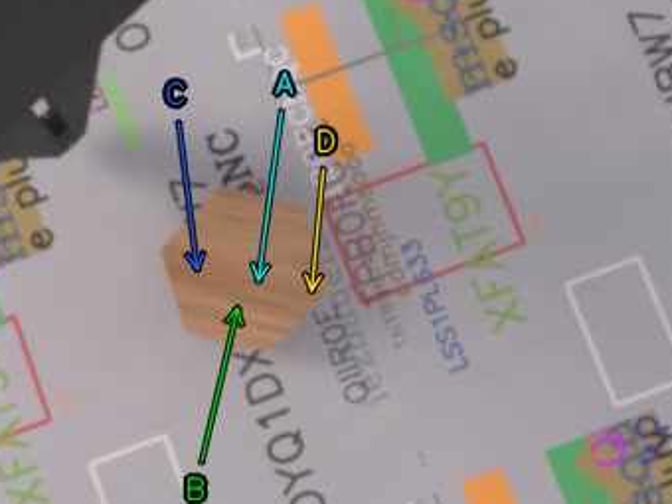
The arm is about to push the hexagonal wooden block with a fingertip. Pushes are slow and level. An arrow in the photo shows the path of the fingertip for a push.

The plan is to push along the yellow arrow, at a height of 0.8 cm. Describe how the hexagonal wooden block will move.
It slides, and turns clockwise by about 40° (seen from above).
